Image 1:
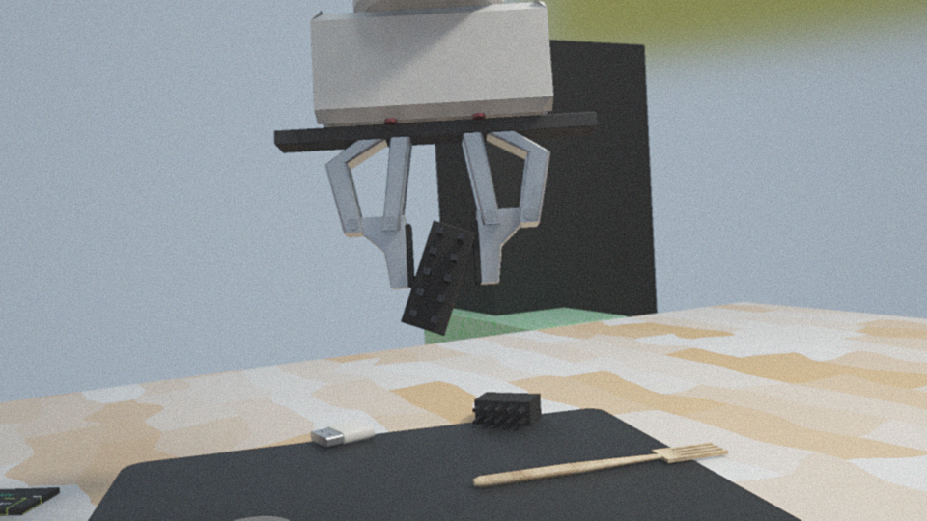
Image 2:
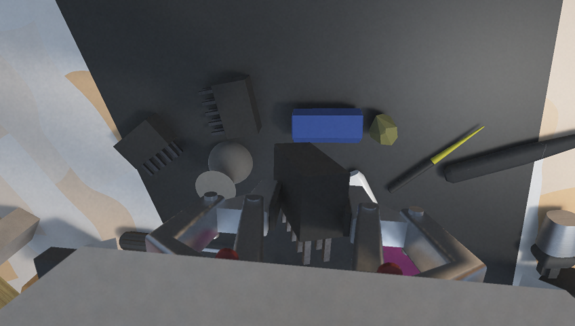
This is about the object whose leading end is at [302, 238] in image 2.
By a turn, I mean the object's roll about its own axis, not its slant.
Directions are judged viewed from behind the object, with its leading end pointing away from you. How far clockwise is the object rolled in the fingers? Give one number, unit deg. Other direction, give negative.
-21
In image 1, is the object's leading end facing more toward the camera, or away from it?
toward
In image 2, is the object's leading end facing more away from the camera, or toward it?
away
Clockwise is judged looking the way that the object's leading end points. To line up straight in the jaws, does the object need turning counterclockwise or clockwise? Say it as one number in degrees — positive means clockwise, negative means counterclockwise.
21
